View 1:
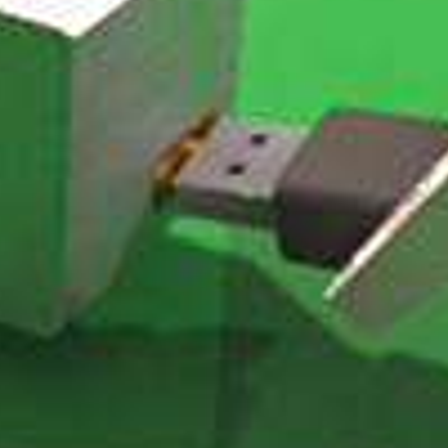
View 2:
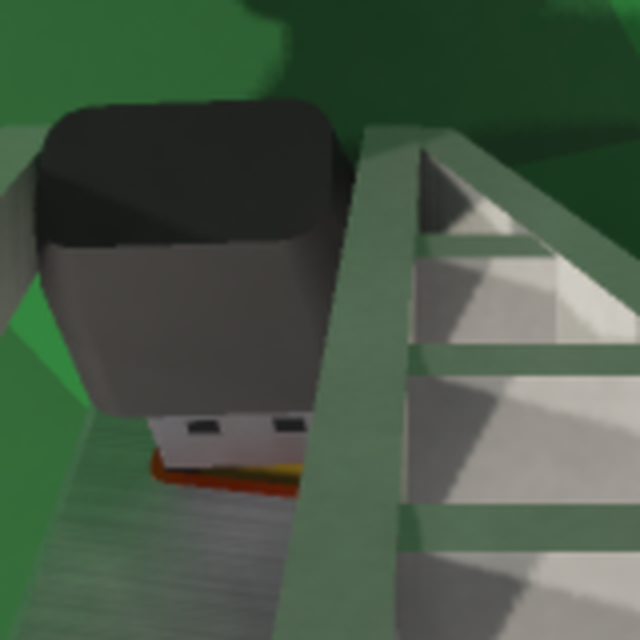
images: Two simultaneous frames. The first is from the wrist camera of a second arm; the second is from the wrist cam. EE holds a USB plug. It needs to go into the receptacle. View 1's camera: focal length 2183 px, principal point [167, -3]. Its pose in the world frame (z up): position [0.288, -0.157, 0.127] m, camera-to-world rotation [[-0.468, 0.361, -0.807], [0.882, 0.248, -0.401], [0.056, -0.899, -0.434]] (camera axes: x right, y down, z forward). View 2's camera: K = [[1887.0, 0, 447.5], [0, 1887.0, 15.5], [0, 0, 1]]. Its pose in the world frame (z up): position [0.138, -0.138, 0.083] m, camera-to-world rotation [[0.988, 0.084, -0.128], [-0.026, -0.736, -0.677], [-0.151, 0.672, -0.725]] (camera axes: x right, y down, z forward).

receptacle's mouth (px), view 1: [185, 160]
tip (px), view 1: [199, 165]
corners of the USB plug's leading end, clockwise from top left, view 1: [222, 114], [227, 150], [177, 216], [170, 179]
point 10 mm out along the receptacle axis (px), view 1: [273, 188]
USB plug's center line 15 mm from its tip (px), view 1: [335, 186]
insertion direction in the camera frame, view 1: [-0.88, -0.25, 0.40]
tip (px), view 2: [260, 434]
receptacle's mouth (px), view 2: [263, 450]
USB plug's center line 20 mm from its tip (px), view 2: [213, 272]
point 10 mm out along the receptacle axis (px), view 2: [248, 355]
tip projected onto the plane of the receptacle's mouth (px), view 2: [263, 449]
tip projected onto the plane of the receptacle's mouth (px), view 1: [185, 160]
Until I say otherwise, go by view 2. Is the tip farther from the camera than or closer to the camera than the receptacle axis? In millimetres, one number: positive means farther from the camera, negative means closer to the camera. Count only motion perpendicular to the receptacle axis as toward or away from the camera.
0.0
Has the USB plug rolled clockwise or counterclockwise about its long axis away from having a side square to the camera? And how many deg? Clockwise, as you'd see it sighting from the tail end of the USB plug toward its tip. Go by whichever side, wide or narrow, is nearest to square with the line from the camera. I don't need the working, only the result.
18° clockwise
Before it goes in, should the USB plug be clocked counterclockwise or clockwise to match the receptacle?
clockwise
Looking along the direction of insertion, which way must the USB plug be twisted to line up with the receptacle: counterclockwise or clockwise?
clockwise
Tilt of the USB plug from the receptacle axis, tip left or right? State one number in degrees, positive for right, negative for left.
+3
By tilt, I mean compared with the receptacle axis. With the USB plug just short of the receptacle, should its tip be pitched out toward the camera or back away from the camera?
Out toward the camera
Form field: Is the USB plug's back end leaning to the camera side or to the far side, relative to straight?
The back end leans 8° to the camera side.
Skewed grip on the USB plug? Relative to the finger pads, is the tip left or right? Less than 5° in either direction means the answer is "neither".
neither
